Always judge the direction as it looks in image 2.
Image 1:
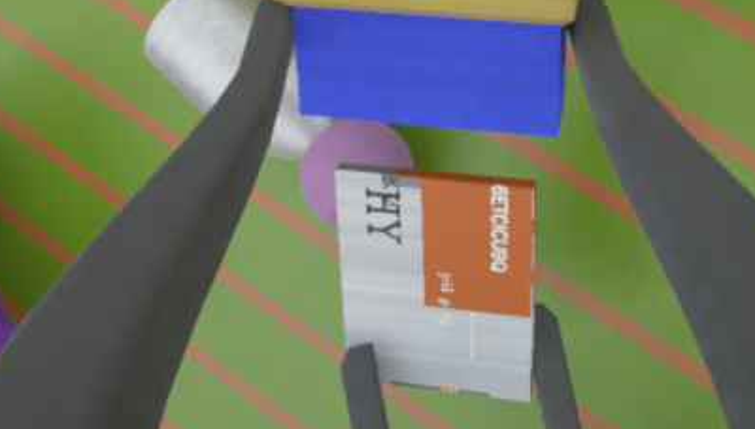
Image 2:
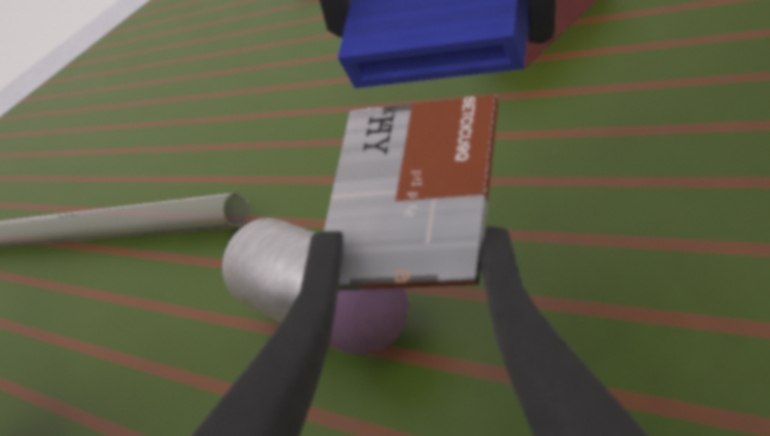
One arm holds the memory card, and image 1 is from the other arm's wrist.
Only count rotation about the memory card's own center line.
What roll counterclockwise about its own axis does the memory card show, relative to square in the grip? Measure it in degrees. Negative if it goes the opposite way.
+18.1
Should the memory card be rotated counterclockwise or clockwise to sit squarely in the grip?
clockwise
